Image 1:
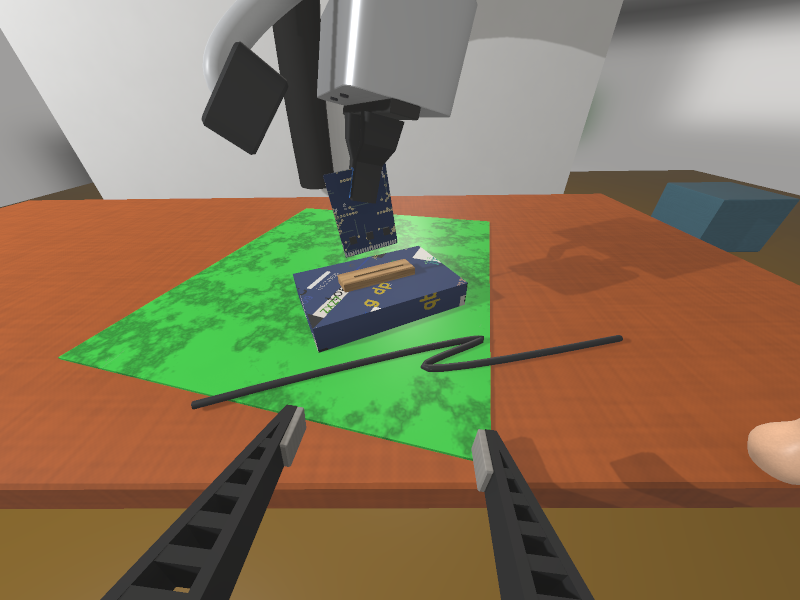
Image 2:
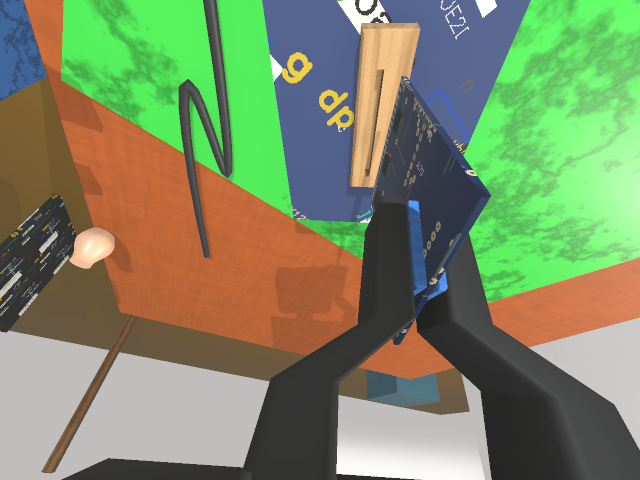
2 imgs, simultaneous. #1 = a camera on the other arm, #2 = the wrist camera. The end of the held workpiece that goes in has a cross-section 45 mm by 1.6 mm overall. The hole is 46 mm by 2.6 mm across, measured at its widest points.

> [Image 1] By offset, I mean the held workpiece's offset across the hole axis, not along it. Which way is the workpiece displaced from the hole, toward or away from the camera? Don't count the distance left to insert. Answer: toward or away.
away
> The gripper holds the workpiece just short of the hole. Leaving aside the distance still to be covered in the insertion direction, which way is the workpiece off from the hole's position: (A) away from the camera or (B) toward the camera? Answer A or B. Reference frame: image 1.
A
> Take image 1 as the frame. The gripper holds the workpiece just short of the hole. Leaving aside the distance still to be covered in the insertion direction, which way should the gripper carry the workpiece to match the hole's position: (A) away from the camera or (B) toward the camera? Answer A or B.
B
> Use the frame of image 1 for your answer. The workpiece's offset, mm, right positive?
-5 mm
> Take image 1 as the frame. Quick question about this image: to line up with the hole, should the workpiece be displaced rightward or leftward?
It should be displaced rightward.
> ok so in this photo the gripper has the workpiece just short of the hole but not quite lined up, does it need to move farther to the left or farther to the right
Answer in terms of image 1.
farther to the right
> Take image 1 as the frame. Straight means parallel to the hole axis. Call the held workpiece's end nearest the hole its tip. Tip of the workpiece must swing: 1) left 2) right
1
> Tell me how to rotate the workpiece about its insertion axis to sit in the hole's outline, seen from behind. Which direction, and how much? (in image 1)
Counterclockwise, 5 degrees
